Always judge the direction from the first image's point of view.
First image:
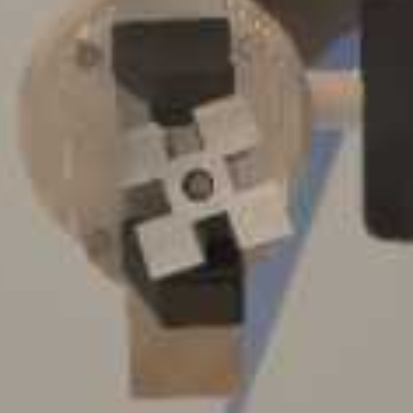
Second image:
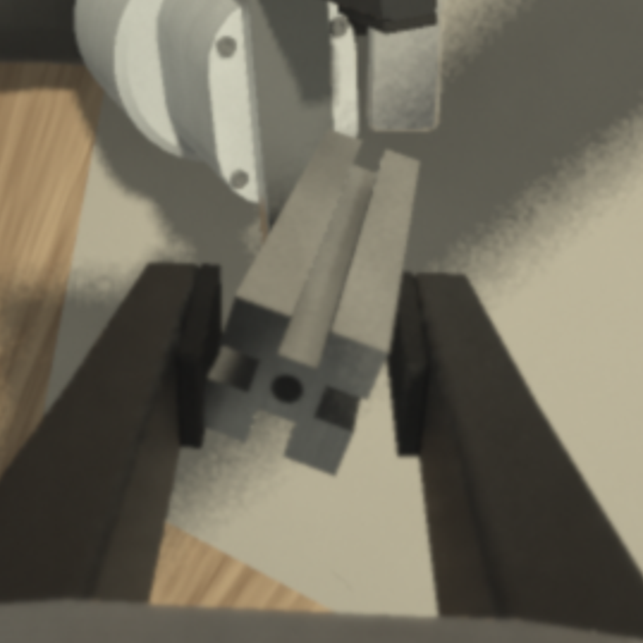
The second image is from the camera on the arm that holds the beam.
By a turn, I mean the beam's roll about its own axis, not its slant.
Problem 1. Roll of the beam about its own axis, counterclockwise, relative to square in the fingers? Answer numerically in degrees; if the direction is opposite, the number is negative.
+16
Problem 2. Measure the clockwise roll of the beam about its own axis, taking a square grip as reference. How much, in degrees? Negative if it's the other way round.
-16
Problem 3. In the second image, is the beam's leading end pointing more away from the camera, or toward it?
Away
